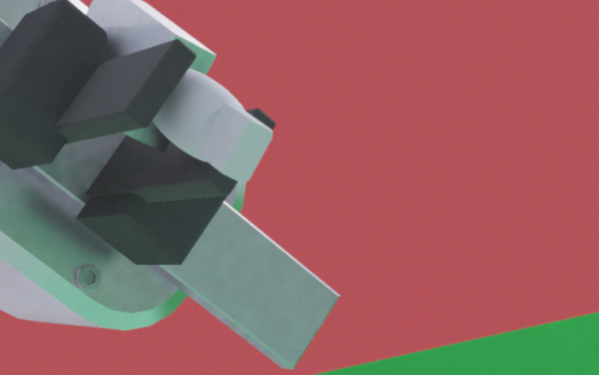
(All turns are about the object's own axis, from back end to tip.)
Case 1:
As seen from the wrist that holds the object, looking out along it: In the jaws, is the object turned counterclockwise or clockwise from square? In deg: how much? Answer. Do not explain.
clockwise, 13°

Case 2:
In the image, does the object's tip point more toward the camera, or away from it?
toward

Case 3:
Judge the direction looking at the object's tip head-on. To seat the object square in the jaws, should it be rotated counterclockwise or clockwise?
clockwise

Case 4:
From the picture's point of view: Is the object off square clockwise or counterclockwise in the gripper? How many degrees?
counterclockwise, 13°
